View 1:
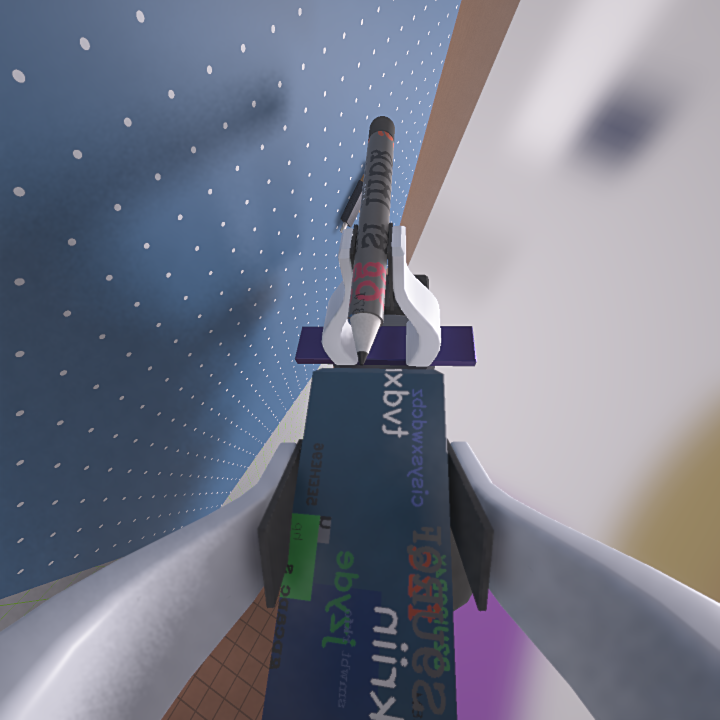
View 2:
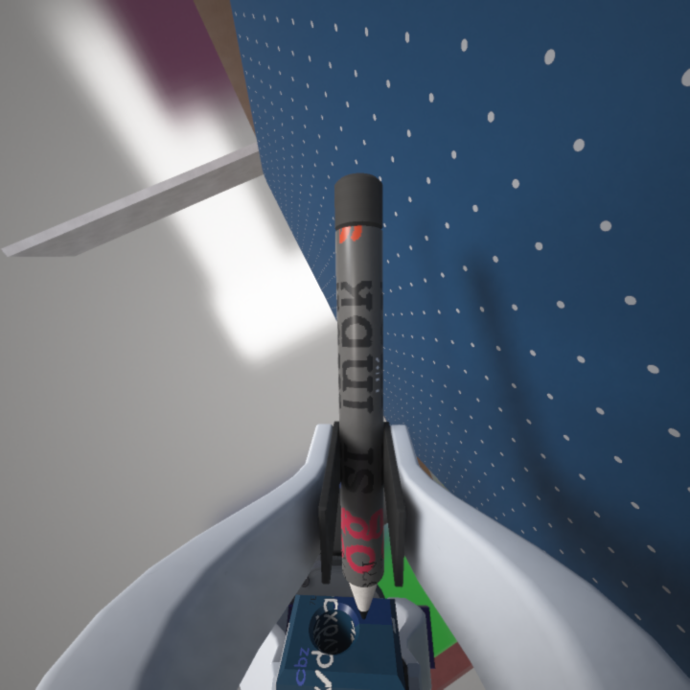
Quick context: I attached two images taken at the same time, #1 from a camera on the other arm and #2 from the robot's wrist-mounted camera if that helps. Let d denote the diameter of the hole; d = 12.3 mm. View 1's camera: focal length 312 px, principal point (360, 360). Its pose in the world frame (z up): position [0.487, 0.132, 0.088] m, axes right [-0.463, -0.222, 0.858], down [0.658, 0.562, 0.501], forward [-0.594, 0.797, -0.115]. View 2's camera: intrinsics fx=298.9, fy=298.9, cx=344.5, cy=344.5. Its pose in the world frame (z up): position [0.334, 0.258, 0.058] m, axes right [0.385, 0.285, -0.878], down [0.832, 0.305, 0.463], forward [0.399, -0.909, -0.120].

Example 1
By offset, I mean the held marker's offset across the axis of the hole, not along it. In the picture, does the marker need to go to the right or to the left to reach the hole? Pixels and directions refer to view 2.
It needs to go to the left.
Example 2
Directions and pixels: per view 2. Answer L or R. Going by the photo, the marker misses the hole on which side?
R
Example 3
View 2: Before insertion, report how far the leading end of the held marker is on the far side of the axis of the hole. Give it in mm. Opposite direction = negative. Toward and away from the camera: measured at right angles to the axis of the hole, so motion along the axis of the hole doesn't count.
-3
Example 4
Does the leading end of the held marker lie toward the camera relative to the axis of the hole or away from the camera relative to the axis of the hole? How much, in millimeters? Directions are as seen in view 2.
Toward, 3 mm
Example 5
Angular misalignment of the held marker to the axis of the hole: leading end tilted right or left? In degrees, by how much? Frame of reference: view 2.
0°
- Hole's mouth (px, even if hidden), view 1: (389, 381)
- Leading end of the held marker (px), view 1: (361, 364)
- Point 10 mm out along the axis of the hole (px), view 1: (390, 349)
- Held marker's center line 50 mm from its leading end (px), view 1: (372, 238)
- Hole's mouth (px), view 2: (334, 626)
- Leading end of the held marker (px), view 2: (363, 617)
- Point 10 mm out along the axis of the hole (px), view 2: (333, 595)
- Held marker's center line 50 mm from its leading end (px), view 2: (361, 445)
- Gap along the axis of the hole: 6 mm
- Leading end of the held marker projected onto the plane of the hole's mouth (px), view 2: (363, 636)
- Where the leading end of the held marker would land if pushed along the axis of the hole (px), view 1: (359, 383)
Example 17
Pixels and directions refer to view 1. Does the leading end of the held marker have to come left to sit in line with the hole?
No
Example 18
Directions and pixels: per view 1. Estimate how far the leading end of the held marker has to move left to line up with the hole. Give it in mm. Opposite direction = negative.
-8
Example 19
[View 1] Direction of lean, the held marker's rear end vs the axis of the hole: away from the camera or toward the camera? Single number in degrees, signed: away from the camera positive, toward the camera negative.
0
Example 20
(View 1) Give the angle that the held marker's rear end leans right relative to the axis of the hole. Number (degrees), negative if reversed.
0
